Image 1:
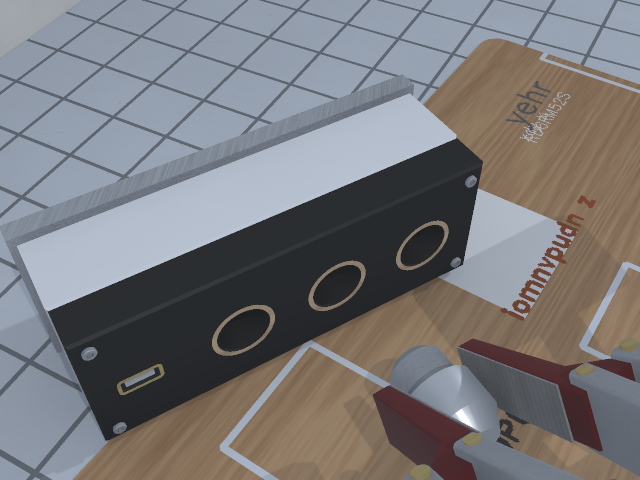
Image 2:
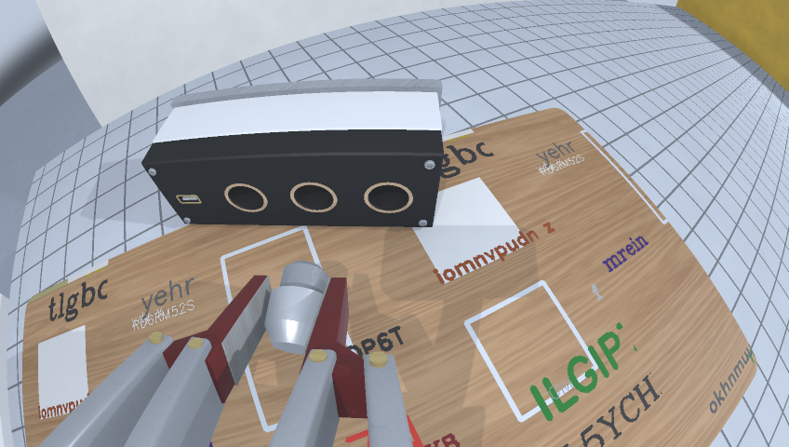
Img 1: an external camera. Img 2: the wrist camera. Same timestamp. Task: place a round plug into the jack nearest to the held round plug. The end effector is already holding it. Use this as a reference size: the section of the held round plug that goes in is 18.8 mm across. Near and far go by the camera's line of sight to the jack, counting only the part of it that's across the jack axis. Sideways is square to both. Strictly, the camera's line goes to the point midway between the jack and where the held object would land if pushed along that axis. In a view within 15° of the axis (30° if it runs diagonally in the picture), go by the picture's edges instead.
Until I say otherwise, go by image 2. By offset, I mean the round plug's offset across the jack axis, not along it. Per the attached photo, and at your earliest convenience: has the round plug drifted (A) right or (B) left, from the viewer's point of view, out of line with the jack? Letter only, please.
A
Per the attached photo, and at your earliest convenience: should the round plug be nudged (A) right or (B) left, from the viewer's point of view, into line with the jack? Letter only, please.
B
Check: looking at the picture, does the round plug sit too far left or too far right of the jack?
Too far right
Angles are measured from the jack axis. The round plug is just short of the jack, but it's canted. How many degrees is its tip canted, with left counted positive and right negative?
-2°
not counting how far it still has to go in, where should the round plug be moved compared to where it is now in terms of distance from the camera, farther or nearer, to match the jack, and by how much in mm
farther, 2.5 mm
